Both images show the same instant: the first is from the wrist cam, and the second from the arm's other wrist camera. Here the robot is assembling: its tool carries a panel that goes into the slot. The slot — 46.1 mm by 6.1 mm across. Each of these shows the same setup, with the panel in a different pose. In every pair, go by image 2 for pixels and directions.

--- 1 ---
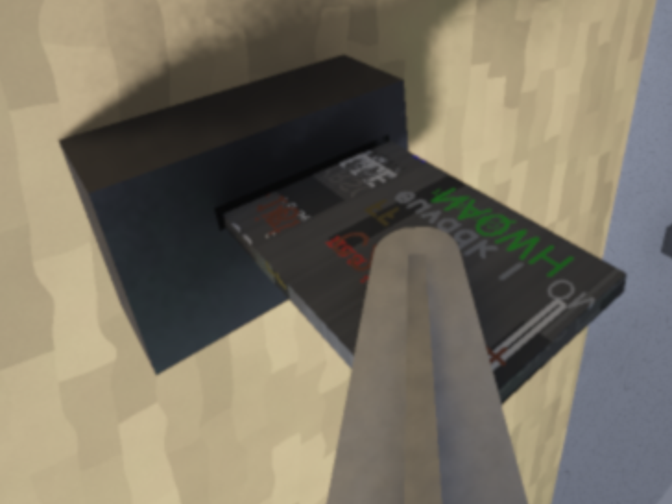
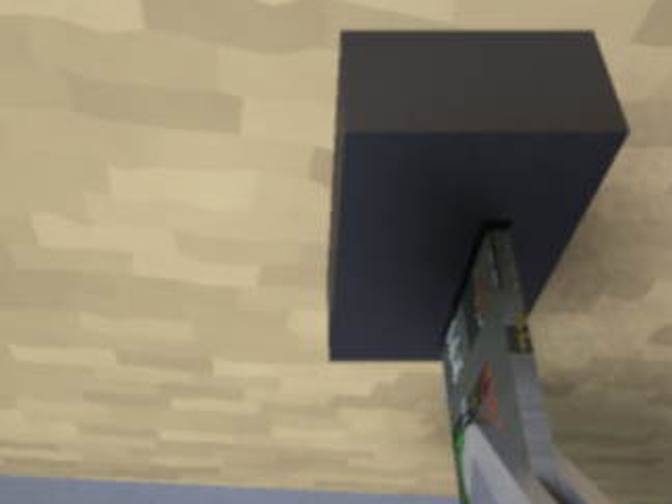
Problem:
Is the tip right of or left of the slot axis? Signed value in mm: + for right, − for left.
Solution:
0.0
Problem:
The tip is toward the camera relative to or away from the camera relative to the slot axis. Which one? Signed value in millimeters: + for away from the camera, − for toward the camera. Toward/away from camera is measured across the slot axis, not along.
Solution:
0.0
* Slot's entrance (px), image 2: (469, 293)
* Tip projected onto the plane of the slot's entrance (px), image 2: (469, 293)
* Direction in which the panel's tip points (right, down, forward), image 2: [0.00, -0.89, 0.46]

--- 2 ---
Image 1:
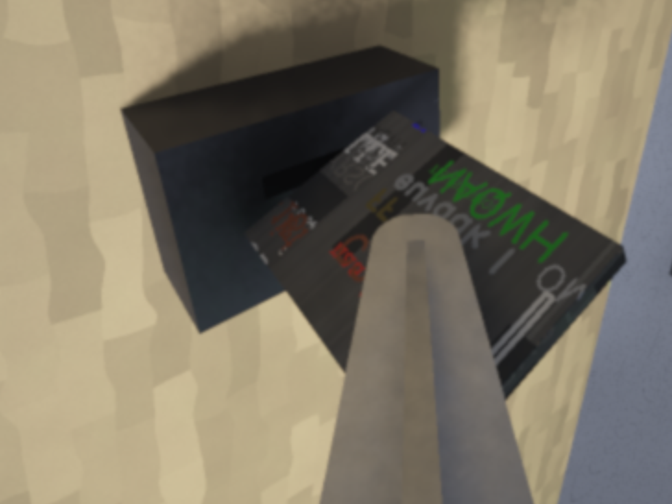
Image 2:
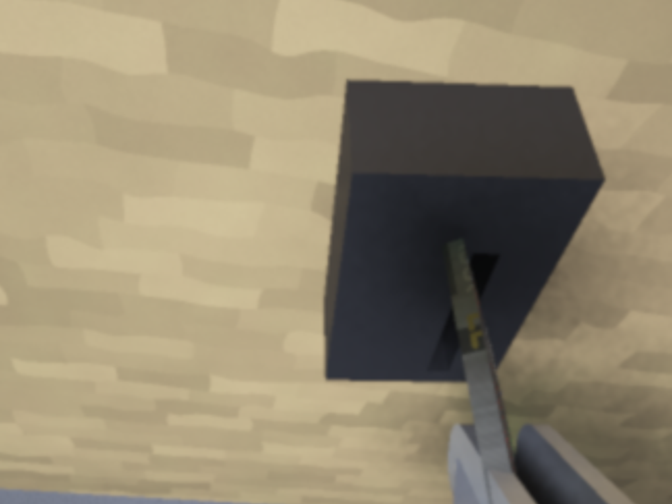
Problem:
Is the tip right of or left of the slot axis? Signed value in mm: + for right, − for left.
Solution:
3.1
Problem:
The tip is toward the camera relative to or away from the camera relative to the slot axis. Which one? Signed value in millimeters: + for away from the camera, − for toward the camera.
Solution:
-8.3
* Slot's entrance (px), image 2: (458, 320)
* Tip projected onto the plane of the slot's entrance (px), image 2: (468, 296)
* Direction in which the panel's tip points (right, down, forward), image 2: [-0.01, -0.84, 0.54]

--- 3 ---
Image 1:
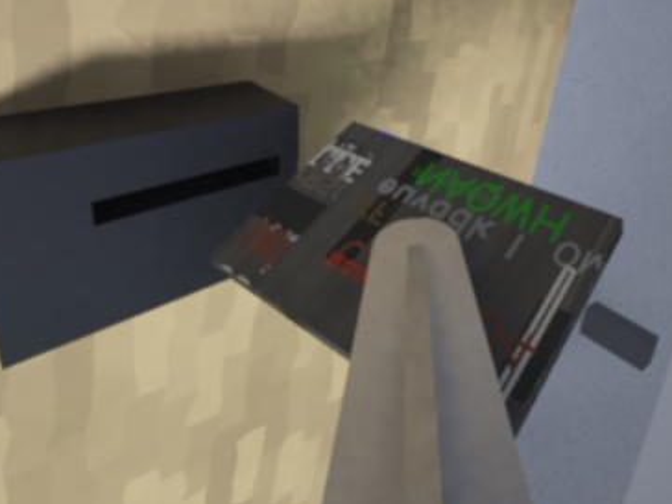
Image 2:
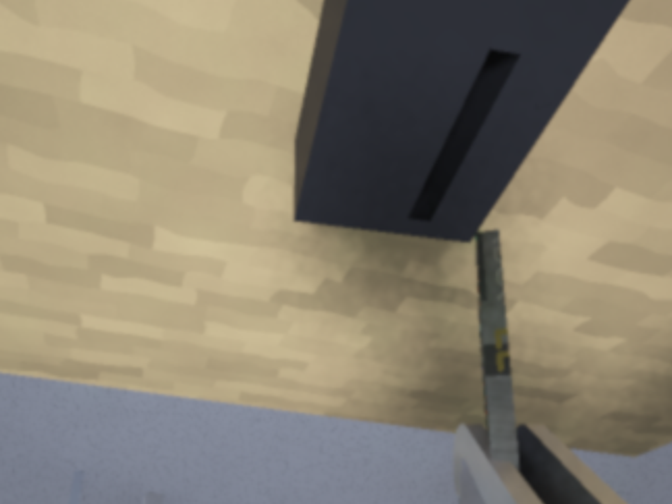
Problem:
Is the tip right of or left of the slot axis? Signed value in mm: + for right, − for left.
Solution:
2.8
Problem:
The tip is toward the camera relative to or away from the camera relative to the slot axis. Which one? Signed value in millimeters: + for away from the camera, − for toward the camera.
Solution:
12.4
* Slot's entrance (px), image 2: (455, 148)
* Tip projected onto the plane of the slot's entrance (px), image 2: (473, 185)
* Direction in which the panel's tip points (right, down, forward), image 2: [0.02, -0.96, 0.28]

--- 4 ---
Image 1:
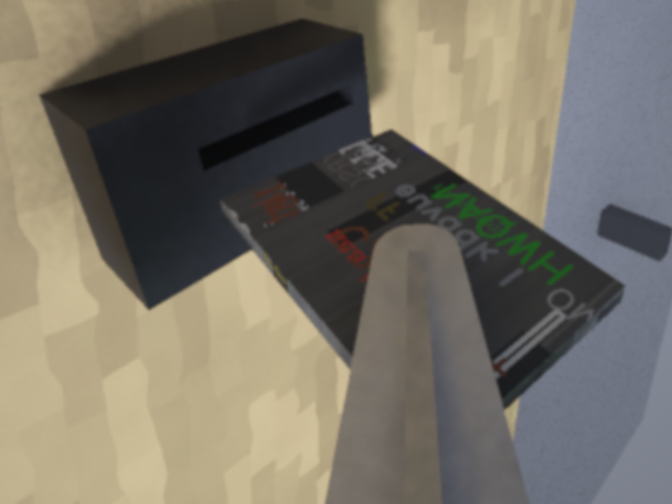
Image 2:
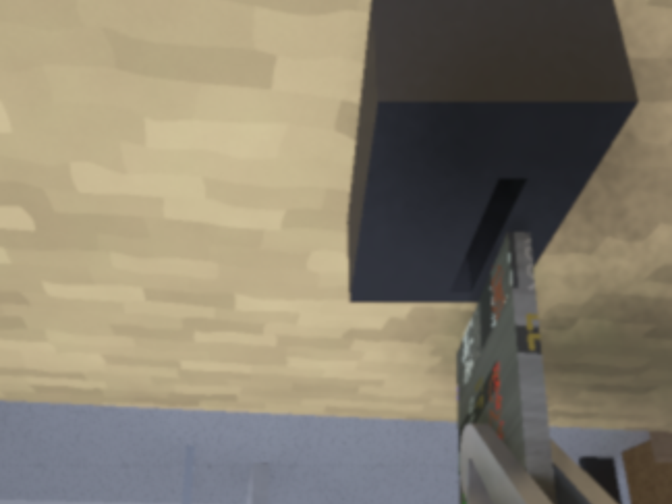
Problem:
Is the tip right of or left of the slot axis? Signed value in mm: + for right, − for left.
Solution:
-0.5
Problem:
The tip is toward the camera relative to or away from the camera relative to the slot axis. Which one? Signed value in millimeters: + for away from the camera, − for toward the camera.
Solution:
-6.6
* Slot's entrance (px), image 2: (483, 243)
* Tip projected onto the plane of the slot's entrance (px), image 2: (479, 227)
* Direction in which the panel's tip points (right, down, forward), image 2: [0.10, -0.88, 0.46]

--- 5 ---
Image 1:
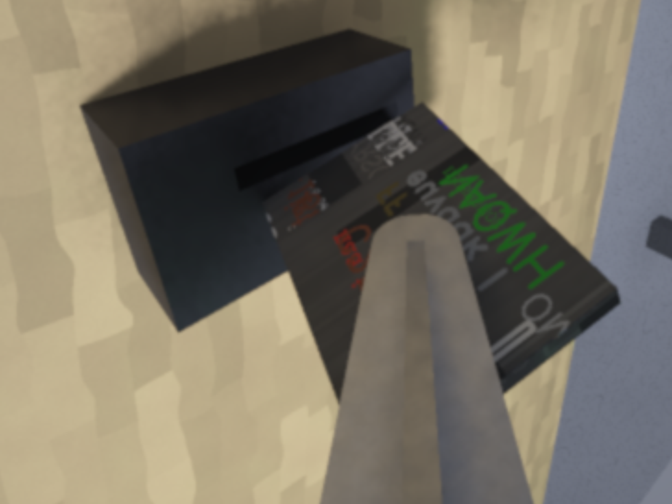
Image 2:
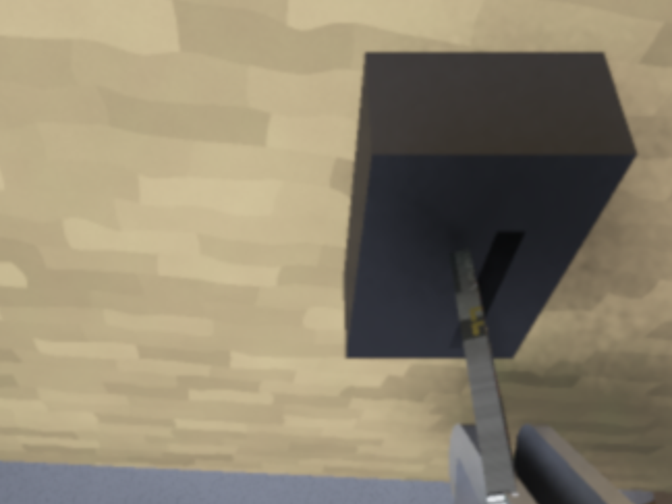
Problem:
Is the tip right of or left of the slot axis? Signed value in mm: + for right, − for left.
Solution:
-2.2
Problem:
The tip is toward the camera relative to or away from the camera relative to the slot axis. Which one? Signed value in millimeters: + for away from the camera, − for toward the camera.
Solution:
0.9
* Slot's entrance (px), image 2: (482, 298)
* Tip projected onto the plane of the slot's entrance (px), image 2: (473, 301)
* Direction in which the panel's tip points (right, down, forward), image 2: [0.07, -0.74, 0.67]
